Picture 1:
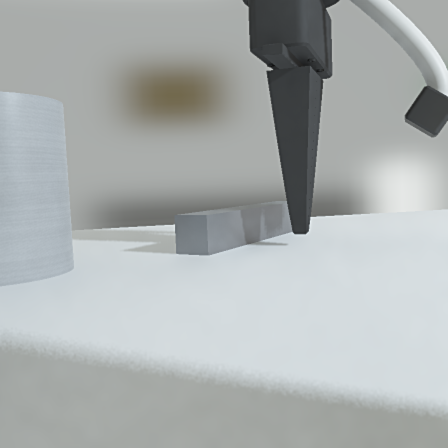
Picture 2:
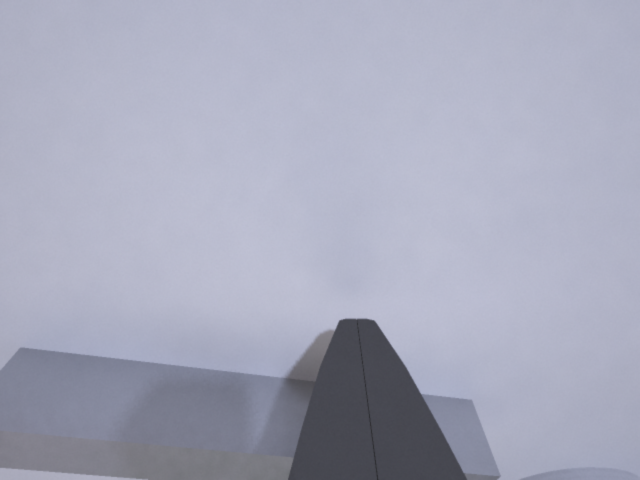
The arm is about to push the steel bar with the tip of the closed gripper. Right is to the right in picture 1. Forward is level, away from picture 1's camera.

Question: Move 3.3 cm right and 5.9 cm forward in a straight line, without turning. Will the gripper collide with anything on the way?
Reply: No.
